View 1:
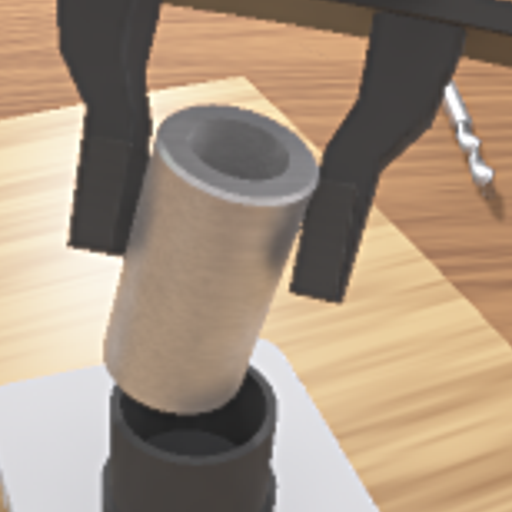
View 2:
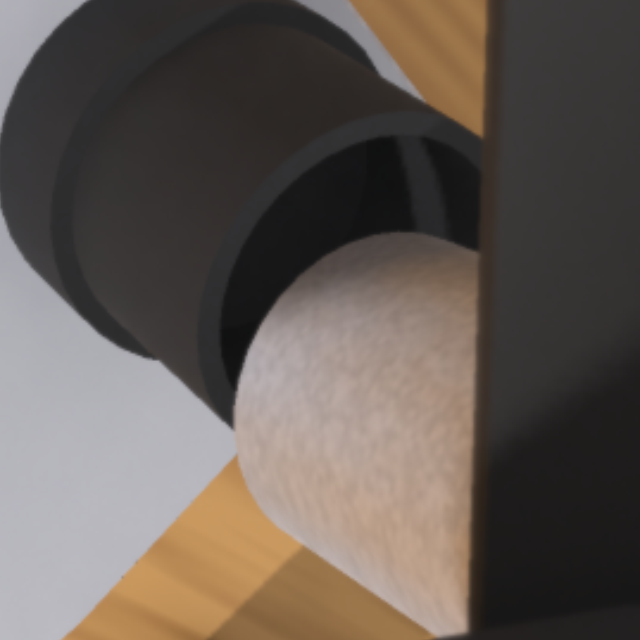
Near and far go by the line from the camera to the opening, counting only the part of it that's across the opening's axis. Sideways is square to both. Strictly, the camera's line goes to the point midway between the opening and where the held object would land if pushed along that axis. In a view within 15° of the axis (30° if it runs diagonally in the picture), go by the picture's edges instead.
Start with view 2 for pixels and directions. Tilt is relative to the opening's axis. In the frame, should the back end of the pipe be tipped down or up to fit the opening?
down
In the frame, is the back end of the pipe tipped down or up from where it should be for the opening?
up
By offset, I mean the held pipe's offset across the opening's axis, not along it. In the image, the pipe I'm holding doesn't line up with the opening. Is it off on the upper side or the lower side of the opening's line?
lower
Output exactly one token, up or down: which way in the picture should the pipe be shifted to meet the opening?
up
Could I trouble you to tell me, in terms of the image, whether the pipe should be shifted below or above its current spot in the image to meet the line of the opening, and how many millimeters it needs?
Above, 6.0 mm
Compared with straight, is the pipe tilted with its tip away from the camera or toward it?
It's tilted with its tip away from the camera.
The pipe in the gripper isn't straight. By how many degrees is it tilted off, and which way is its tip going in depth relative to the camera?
8°, tip away from the camera
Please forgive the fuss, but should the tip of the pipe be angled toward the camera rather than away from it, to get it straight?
Yes
